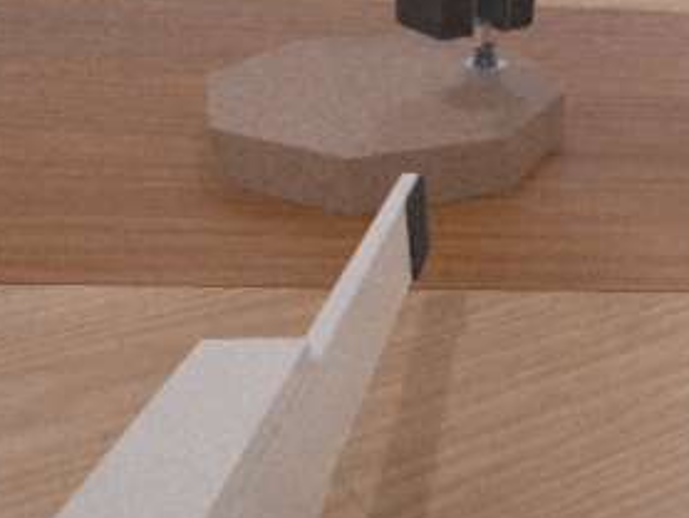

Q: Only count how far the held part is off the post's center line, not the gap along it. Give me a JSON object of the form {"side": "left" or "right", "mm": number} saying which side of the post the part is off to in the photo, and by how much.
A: {"side": "left", "mm": 6.3}
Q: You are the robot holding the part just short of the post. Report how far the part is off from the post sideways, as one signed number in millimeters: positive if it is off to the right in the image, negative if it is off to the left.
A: -6.3 mm
